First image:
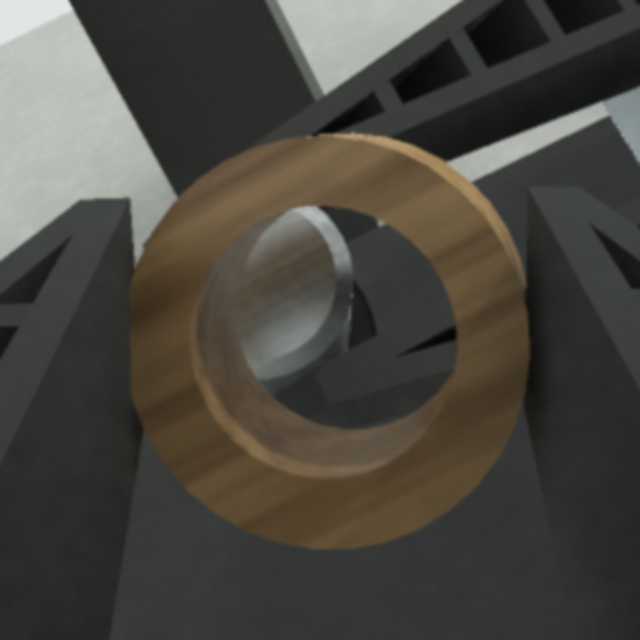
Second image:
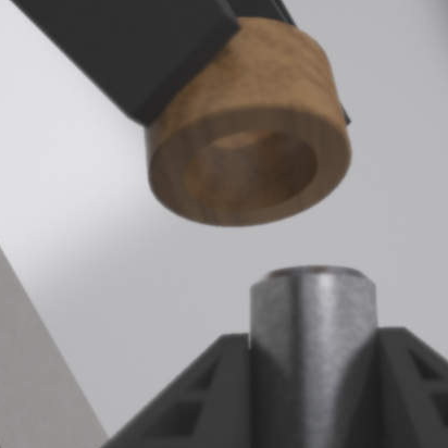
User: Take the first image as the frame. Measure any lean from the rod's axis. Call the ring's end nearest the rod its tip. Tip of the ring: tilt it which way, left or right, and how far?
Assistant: 8° to the left
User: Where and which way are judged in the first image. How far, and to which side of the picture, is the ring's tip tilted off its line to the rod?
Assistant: 8° to the right
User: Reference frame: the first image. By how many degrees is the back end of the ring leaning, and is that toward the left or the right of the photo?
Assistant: 8°, toward the left.
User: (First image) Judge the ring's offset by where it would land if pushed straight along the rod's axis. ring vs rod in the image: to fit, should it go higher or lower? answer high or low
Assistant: high
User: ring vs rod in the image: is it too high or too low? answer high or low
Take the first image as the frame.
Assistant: low
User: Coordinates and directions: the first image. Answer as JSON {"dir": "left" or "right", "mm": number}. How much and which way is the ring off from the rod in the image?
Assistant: {"dir": "right", "mm": 7}
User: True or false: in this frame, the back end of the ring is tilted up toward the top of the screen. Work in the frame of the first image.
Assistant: False
